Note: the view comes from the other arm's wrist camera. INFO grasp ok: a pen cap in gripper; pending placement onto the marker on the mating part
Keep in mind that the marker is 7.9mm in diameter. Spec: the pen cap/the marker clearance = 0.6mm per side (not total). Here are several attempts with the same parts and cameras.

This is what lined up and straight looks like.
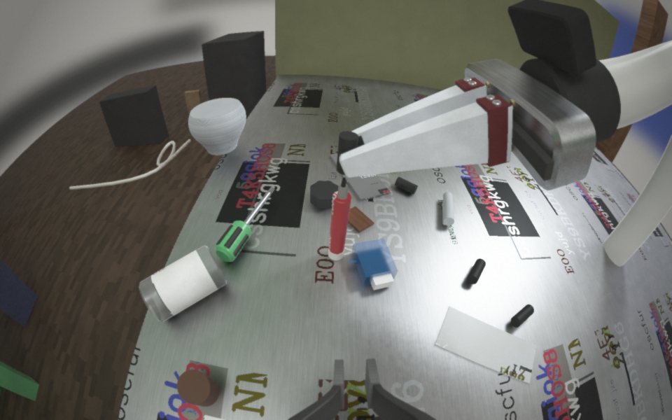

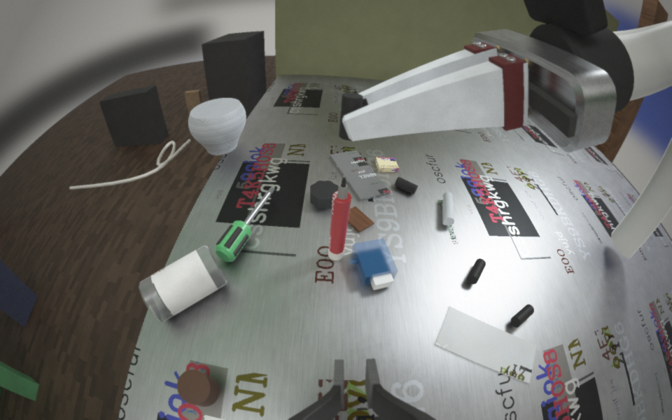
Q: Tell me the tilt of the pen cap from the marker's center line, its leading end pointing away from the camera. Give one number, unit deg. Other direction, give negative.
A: -4

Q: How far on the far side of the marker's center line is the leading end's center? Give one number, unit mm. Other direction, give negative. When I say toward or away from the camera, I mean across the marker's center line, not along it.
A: -1.3

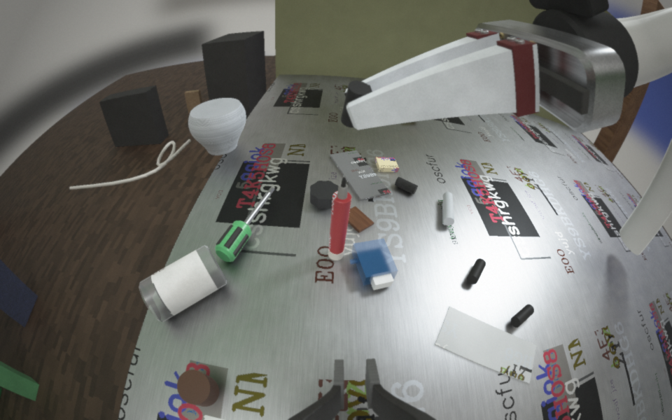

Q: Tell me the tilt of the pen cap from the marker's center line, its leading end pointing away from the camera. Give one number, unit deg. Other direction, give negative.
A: 20

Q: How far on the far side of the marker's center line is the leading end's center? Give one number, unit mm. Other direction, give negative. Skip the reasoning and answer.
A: 1.6

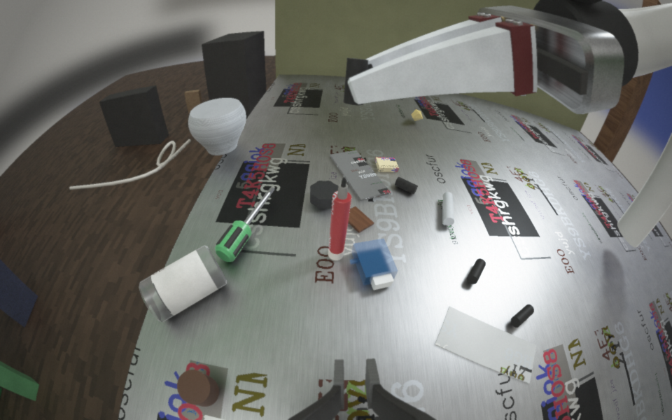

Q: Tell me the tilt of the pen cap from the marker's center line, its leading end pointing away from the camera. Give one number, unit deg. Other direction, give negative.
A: -10

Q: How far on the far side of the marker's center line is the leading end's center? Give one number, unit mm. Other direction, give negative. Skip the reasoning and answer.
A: 2.5

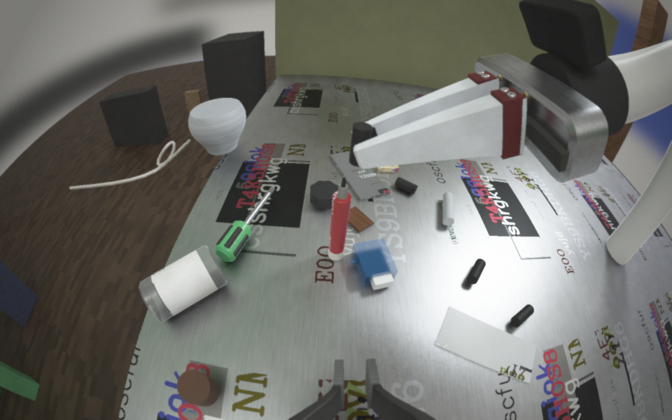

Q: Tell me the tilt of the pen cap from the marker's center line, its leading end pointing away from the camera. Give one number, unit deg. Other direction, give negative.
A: 0

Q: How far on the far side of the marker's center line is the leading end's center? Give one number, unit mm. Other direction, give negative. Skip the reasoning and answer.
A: 1.0

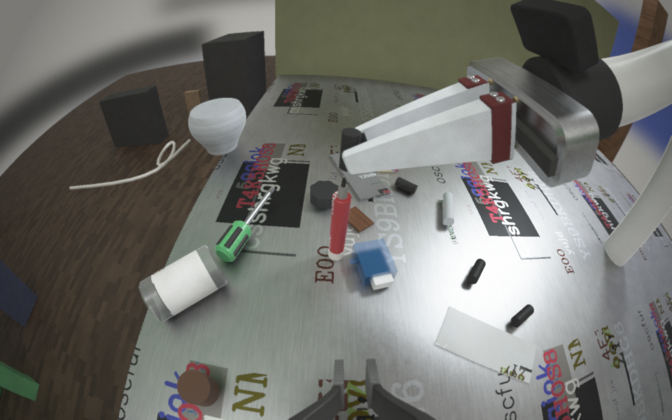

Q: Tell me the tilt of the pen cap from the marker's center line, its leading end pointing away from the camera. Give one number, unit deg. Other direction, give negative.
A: 0

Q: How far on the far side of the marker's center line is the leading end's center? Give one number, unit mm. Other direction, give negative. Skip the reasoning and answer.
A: 0.2

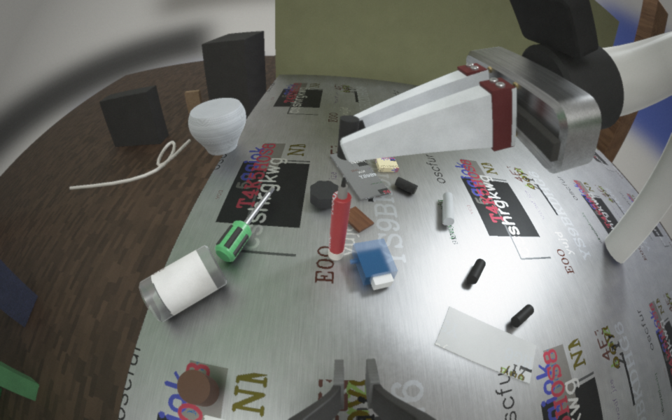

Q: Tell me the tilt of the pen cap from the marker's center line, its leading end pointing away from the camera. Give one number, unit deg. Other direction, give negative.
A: -4

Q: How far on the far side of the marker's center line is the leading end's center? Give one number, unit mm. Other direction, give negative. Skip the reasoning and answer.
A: 1.4

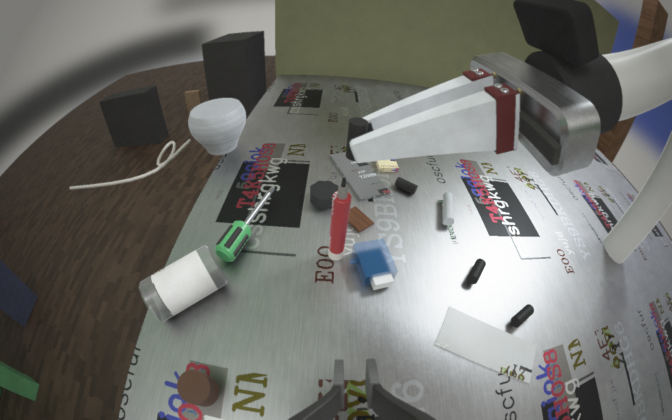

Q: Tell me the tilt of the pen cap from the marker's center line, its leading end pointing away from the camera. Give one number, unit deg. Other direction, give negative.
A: 2

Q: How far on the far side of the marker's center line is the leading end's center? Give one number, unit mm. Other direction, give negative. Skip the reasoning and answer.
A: 6.5
